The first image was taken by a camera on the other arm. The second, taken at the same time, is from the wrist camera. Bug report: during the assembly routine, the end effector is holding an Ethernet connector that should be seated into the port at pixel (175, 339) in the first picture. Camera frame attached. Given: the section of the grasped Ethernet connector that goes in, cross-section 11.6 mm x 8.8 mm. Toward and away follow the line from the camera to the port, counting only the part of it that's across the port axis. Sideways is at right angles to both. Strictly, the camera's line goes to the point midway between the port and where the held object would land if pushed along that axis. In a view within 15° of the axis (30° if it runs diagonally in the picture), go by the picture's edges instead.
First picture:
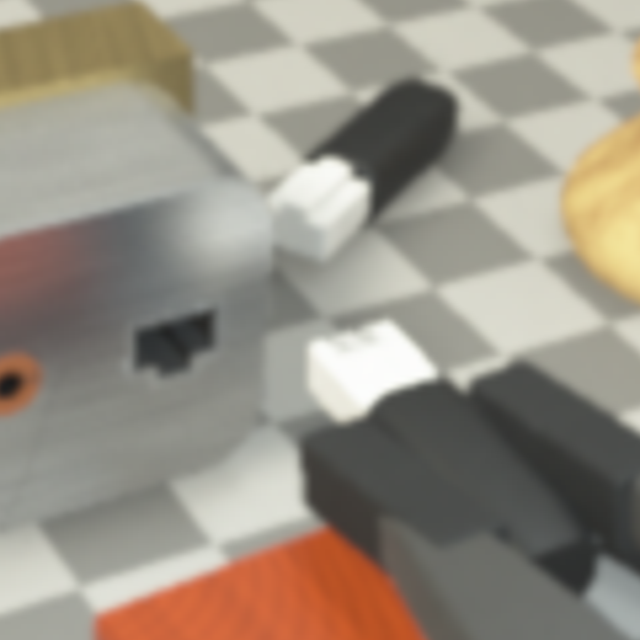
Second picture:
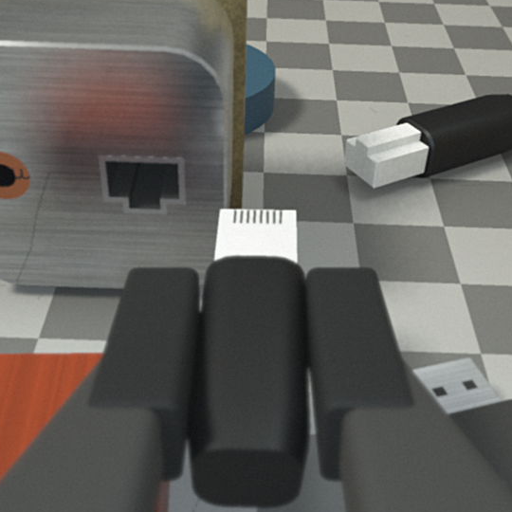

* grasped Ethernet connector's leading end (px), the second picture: (258, 226)
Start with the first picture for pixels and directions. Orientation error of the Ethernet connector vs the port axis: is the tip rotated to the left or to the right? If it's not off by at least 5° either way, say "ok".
ok
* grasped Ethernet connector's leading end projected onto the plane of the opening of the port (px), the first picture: (305, 308)
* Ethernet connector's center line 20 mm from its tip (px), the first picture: (427, 440)
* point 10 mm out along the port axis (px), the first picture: (211, 381)
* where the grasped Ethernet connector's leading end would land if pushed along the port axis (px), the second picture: (258, 188)
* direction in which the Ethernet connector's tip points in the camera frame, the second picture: [0.03, -0.64, 0.76]
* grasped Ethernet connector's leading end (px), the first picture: (347, 353)
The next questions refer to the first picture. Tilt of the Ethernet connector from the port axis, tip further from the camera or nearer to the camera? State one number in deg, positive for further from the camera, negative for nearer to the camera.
0
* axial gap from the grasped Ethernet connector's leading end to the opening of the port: 11 mm
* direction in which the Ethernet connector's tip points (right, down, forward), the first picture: [-0.47, -0.51, 0.72]
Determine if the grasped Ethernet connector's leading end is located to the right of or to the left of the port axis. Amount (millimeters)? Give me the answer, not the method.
15 mm right
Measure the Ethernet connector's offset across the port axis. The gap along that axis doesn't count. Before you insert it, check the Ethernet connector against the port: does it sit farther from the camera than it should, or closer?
Farther
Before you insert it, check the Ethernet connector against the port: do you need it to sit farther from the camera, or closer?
Closer
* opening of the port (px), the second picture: (142, 180)
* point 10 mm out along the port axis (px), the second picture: (135, 214)
